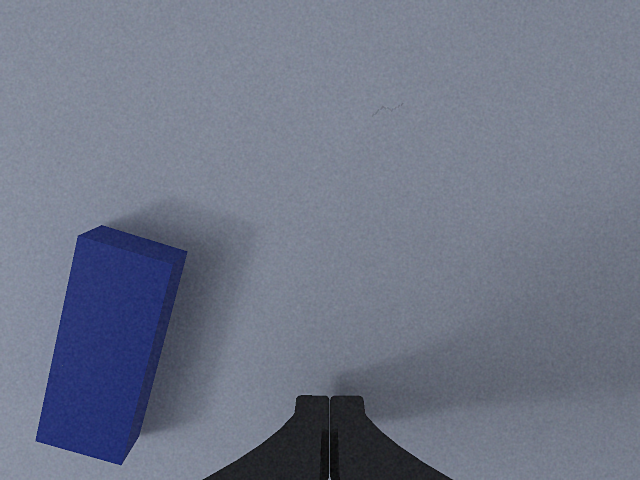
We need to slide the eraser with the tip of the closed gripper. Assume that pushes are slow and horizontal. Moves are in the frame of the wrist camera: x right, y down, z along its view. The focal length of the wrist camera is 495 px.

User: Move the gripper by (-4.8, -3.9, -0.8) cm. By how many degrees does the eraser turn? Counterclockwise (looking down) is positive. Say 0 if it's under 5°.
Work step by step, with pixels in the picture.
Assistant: The push goes from (329, 418) to (136, 271).
In the picture, it goes mostly left.
The center of mass is at (111, 346).
The push's line passes above the center of mass.
Pushing left, above the center of mass, turns it counterclockwise.
Answer: 33
